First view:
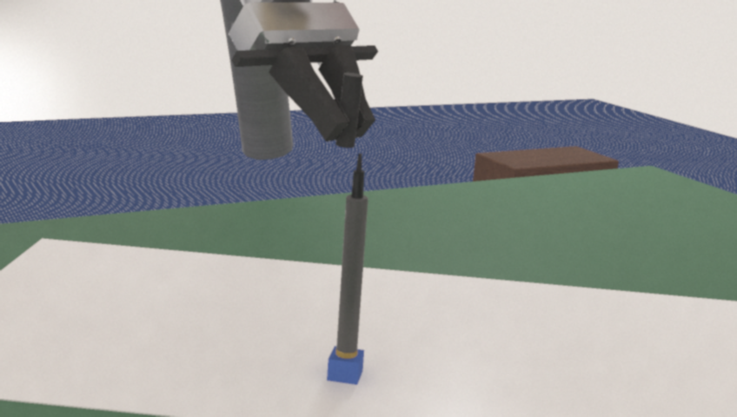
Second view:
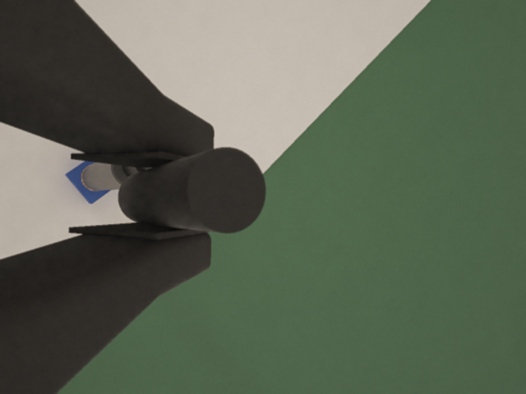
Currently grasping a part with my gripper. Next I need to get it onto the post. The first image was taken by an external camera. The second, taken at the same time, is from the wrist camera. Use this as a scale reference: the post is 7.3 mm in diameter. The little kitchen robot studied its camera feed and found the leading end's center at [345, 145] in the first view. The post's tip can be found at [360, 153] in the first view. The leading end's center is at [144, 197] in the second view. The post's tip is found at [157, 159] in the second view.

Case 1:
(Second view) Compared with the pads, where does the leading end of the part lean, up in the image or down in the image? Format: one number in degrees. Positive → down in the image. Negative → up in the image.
2.0
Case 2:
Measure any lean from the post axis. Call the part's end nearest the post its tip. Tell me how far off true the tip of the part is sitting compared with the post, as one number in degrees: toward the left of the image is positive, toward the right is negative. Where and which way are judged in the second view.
2.5°
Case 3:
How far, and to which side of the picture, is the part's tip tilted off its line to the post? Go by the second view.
2.5° to the left
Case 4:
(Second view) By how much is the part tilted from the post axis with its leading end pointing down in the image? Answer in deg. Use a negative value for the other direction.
1.9
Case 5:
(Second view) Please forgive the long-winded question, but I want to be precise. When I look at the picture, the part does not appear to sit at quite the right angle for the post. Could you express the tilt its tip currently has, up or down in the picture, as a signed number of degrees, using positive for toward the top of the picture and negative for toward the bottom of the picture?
-1.9°
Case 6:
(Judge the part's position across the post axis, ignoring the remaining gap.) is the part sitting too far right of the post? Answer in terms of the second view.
no
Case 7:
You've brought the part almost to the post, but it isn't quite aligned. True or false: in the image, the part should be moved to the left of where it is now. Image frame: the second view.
False
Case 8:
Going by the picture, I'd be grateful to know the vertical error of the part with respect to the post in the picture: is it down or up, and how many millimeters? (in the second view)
Down, 9 mm
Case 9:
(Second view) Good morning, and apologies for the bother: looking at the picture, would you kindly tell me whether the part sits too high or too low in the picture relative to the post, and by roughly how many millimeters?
Too low, by 9 mm
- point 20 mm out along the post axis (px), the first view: [362, 120]
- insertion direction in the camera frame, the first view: [-0.07, 0.95, 0.29]
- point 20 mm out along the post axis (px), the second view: [183, 152]
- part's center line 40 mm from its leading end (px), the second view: [223, 190]
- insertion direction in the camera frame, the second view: [-0.47, -0.01, 0.88]
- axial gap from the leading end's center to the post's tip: 5 mm
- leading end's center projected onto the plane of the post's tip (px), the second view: [139, 197]
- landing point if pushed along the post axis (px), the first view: [344, 153]
